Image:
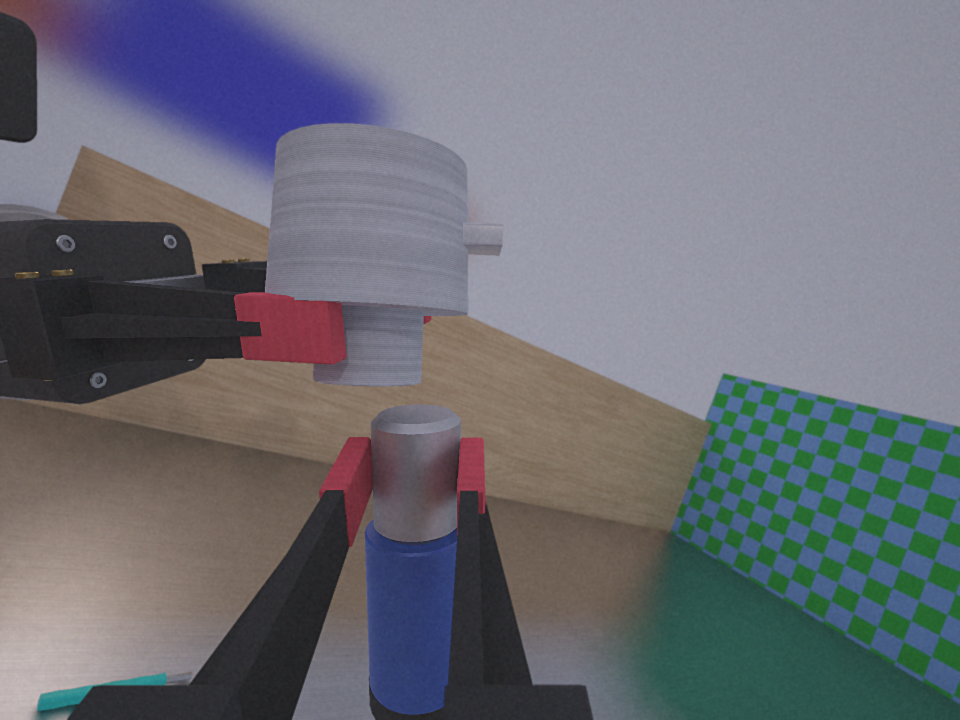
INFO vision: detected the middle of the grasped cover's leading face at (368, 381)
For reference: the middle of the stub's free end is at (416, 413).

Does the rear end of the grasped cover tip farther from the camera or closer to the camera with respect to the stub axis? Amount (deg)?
6° farther
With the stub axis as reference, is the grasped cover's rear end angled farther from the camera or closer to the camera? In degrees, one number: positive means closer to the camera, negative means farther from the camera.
-6
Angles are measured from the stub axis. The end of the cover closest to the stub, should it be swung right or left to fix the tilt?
It should be swung right.
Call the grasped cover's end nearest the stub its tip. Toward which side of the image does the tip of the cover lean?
Left
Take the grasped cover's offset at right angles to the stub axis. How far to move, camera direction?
6.0 mm toward the camera.
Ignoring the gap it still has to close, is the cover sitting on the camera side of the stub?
No
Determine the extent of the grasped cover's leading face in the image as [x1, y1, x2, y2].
[313, 376, 420, 386]
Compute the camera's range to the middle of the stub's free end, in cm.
13.0 cm
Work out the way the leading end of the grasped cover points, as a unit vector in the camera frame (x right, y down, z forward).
[-0.04, 1.00, 0.04]
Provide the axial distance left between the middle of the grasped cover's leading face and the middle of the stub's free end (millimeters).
8.1
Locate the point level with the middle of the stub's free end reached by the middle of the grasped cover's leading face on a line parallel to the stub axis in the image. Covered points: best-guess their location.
(369, 409)
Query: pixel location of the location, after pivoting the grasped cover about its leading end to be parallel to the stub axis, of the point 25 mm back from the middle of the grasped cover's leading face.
(365, 288)
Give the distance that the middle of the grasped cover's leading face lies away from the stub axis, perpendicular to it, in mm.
13.9
